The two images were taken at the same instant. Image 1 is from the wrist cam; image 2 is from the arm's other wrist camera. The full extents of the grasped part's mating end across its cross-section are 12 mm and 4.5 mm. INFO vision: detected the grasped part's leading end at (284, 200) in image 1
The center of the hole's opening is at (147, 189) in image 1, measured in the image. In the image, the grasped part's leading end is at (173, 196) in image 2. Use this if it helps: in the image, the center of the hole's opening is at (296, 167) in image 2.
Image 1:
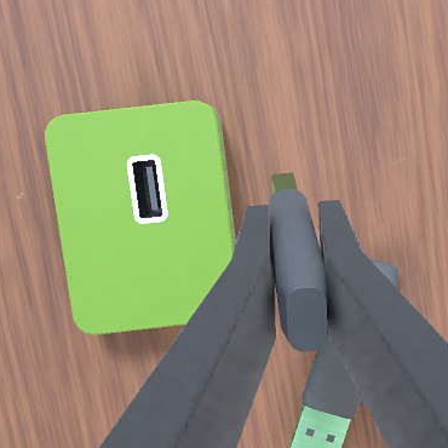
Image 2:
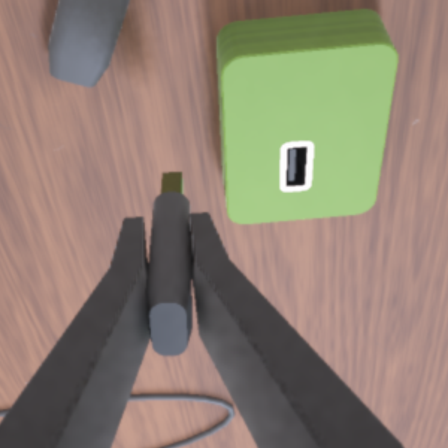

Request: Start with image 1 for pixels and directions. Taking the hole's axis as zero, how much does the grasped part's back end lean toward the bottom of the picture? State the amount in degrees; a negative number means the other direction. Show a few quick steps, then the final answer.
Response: Tip at (284, 200)
50 mm back along its center line: (307, 319)
If it were straight, that would be at (288, 230)
The difference has a component of 91.0 px toward the bottom of the picture
At about 6.68 px/mm, that's 91.0 / 6.68 = 13.6 mm
Its back end leans asin(13.6 / 50) = 16° that way, so its tip points toward the top of the picture
So: 16
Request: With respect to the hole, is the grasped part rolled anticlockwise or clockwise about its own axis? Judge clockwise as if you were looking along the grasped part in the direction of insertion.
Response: clockwise
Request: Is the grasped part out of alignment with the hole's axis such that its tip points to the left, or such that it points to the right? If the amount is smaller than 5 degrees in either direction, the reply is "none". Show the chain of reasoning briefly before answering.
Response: Tip at (284, 200)
50 mm back along its center line: (307, 319)
If it were straight, that would be at (288, 230)
The difference has a component of 18.8 px to the right
At about 6.78 px/mm, that's 18.8 / 6.78 = 2.8 mm
Its back end leans asin(2.8 / 50) = 3° that way, so its tip points to the left
So: none
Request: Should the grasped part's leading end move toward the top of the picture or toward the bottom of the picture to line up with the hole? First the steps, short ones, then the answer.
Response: Tip at (284, 200), hole at (147, 189)
Gap along the axis ≈ 11.8 mm
Pushed straight in, it lands at (283, 195)
Its miss has a component of 6.8 px toward the bottom of the picture
Scale that way ≈ 4.52 px/mm
Offset = 6.8 / 4.52 = 1.5 mm
So: up
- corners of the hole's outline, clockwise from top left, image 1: (131, 161), (155, 159), (163, 216), (139, 219)
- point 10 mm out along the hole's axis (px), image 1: (139, 192)
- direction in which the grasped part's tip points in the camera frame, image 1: [-0.09, -0.41, 0.91]
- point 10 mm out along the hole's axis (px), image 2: (303, 194)
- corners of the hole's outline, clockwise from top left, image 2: (286, 147), (308, 145), (305, 186), (284, 187)
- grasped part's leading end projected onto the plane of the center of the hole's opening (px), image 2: (171, 162)
